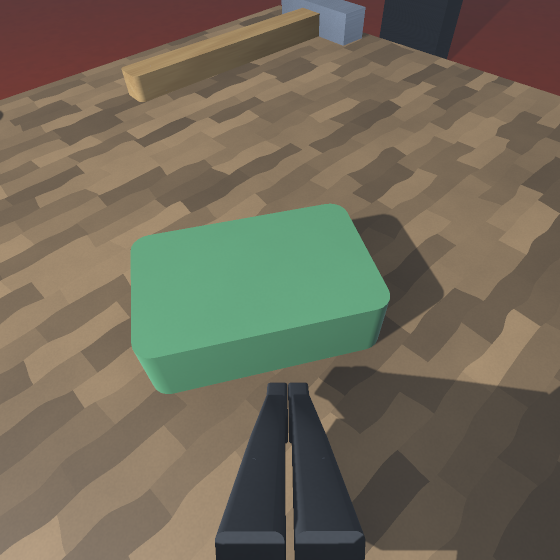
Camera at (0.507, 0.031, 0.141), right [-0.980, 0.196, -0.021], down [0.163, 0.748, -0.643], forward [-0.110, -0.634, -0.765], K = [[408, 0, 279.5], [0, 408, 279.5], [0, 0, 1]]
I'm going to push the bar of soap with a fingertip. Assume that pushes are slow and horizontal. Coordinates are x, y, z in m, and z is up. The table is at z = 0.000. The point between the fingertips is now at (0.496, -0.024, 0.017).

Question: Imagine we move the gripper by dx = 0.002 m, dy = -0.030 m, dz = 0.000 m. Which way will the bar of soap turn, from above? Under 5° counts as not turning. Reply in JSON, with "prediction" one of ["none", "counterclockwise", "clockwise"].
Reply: {"prediction": "none"}

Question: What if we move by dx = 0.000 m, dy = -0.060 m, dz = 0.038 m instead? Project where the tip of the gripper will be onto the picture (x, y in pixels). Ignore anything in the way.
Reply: (251, 185)
